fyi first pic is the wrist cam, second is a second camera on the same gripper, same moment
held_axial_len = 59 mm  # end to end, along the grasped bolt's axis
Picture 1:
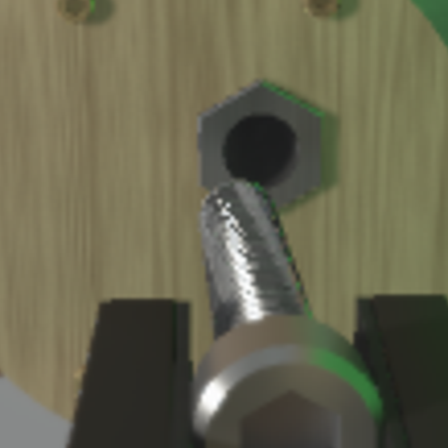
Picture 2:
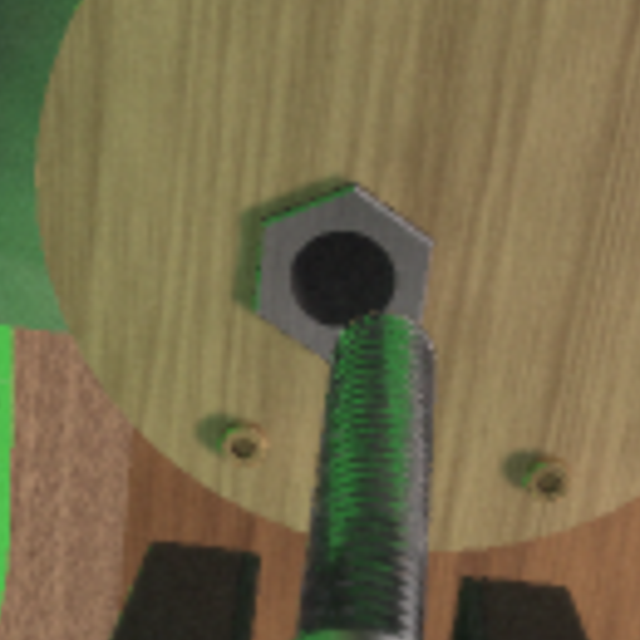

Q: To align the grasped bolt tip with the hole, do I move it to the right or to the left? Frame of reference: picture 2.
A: Left
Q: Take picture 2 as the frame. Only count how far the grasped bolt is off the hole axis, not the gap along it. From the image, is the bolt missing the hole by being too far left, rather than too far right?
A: No
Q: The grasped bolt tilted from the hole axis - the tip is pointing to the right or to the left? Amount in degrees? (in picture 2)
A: 1.9° right
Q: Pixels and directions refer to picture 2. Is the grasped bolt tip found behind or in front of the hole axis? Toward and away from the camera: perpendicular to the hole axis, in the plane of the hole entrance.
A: In front
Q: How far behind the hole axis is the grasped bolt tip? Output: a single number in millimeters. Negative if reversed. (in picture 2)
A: -2.3
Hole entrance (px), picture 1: (261, 151)
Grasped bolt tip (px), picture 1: (237, 216)
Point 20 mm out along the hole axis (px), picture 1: (270, 194)
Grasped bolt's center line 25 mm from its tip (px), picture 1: (254, 287)
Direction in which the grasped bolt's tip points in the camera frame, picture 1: [-0.02, -0.20, 0.98]
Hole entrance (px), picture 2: (342, 280)
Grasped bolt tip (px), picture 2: (384, 356)
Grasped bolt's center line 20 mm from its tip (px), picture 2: (373, 472)
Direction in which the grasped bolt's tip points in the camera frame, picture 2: [0.06, -0.63, 0.78]
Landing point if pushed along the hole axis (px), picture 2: (386, 261)
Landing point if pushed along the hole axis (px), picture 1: (232, 170)
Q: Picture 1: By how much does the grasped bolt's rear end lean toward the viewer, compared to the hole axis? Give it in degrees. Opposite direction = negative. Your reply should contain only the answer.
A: 1.1
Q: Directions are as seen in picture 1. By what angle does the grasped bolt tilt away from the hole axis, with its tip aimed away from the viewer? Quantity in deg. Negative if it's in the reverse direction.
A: 1.1
